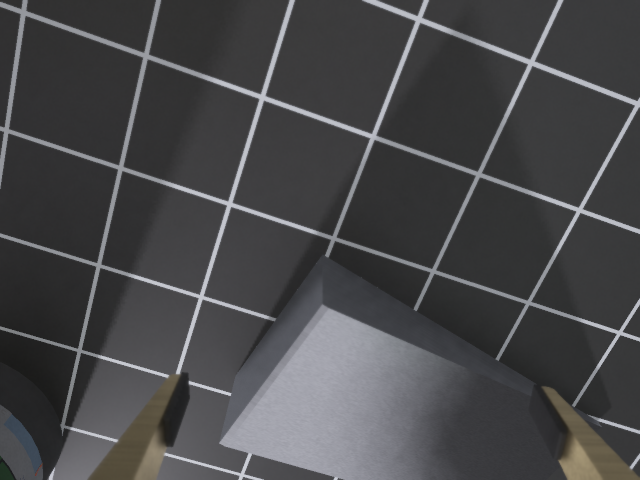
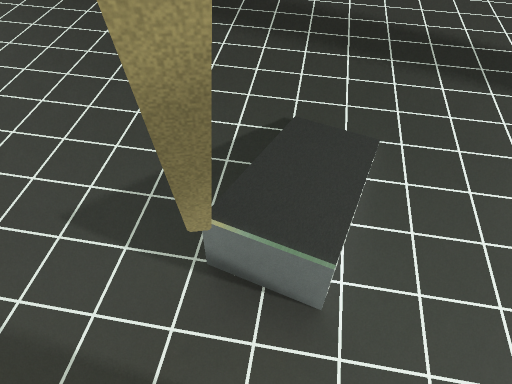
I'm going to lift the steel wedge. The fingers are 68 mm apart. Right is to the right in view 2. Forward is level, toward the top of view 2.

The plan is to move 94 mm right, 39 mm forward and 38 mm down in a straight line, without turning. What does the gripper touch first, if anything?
Nothing
